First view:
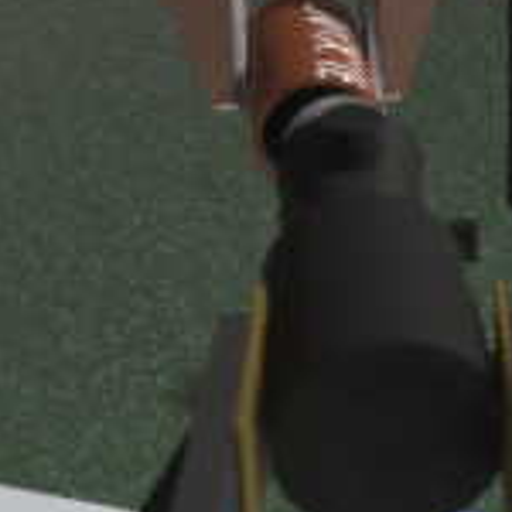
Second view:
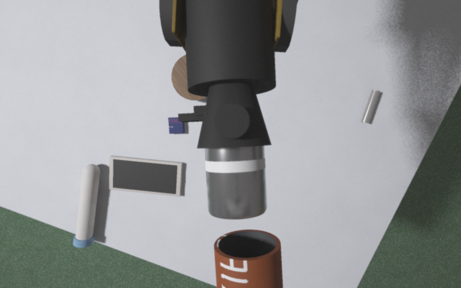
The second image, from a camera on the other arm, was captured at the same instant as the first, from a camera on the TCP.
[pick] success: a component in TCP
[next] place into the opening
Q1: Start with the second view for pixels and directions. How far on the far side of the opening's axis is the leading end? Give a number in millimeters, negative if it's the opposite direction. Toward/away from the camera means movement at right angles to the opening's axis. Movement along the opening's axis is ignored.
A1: -4
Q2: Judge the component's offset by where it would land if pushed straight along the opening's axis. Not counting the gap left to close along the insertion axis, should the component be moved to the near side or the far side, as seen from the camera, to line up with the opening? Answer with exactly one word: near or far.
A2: far
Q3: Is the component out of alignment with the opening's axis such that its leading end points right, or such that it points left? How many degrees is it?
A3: Left, 1 degree
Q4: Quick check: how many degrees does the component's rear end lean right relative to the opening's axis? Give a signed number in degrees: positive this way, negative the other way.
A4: 1
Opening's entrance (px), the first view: (318, 138)
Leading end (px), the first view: (339, 146)
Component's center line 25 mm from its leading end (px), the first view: (355, 235)
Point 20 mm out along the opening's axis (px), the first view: (330, 198)
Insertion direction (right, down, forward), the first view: [-0.12, -0.34, 0.93]
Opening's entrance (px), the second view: (247, 242)
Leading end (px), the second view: (237, 210)
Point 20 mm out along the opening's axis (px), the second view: (243, 181)
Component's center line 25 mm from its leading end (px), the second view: (233, 126)
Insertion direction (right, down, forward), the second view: [0.06, 1.00, 0.06]
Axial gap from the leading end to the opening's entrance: 12 mm
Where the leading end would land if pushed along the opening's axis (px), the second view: (239, 249)
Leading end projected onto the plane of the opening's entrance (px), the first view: (332, 112)
